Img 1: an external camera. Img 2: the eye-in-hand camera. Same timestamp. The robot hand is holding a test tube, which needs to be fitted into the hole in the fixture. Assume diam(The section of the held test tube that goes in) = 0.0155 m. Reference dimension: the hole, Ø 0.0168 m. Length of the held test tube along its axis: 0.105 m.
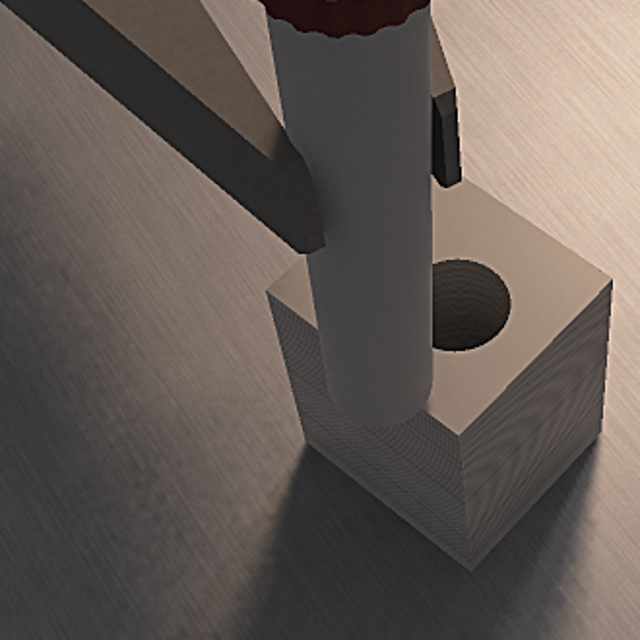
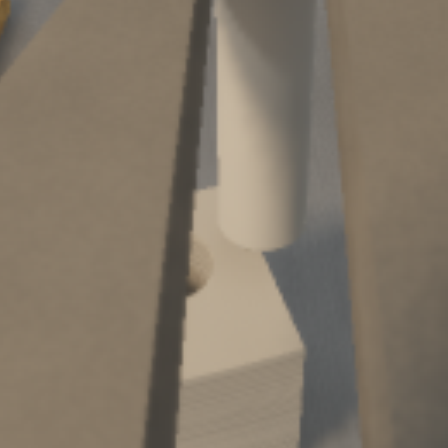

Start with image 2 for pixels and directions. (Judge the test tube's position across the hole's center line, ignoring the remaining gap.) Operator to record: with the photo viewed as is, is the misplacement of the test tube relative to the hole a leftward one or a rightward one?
Rightward
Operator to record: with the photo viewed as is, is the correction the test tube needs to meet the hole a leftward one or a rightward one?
Leftward
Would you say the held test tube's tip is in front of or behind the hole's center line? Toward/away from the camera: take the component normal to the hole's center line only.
behind
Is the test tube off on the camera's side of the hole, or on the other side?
the other side
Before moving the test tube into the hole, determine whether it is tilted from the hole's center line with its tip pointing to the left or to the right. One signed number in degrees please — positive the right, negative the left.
-2
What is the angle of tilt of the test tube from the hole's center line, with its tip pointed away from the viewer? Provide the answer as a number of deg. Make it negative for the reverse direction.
-8
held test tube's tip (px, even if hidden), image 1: [380, 380]
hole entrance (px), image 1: [456, 304]
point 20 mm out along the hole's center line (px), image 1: [450, 227]
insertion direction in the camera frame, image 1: [0.01, 0.50, 0.86]
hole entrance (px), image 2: [166, 263]
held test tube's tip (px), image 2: [262, 224]
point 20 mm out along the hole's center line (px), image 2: [156, 191]
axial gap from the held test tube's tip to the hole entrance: 0.0027 m
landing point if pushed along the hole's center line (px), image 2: [262, 233]
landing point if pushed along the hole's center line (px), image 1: [381, 389]
